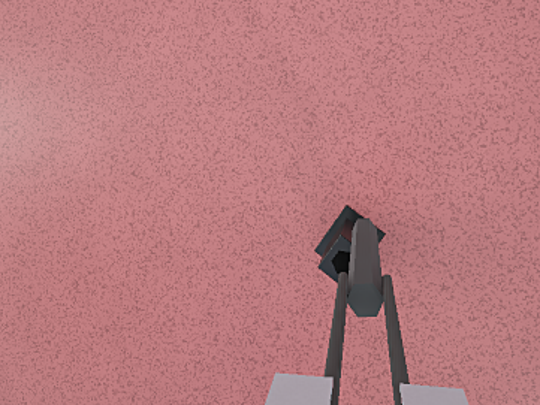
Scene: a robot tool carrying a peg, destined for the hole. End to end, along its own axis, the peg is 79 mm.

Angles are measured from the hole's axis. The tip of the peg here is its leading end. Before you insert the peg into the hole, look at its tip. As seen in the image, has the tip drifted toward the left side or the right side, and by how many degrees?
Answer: The left side, 3 degrees

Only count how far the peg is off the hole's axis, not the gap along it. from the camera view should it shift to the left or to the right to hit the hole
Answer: to the left

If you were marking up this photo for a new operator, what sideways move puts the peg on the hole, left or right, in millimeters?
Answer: Left, 7.4 mm

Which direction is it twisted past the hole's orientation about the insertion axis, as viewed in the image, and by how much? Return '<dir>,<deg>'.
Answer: counterclockwise,12

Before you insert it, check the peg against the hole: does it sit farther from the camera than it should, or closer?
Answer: Closer
